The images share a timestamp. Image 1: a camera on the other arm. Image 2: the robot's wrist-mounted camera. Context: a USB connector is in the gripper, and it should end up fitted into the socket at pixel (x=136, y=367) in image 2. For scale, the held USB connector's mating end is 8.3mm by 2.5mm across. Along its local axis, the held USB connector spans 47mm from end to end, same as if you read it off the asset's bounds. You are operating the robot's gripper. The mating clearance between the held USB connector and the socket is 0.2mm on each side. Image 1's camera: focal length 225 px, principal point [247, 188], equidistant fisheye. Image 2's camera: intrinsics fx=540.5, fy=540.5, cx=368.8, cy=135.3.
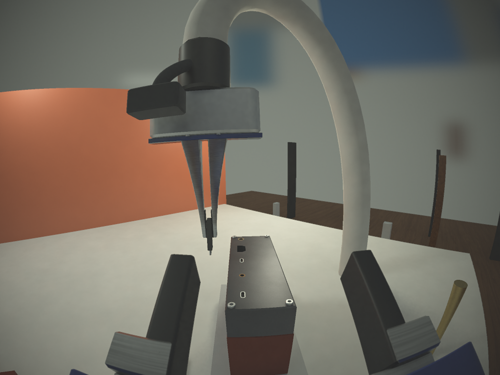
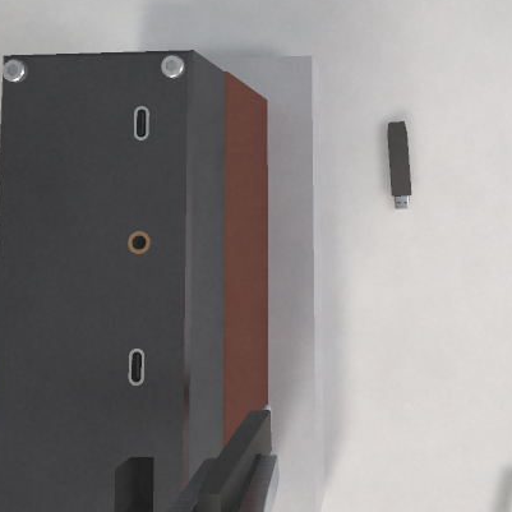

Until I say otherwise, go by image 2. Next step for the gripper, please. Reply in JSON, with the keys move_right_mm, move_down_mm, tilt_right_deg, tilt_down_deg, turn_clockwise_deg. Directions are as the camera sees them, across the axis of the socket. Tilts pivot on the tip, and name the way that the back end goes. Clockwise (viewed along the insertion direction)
{"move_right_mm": -39.0, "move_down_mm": -13.0, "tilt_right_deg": 1, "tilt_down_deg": 1, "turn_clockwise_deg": 2}
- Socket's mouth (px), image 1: [241, 260]
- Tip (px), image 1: [210, 253]
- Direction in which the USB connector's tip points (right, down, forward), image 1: [-0.01, 0.99, 0.16]
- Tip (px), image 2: [267, 419]
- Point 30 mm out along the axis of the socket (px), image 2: [77, 409]
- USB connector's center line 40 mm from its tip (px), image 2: [220, 498]
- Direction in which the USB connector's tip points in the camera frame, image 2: [0.06, 0.11, 0.99]
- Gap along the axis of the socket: 3 mm
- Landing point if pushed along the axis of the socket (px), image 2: [269, 415]
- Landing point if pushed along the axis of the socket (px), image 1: [210, 255]
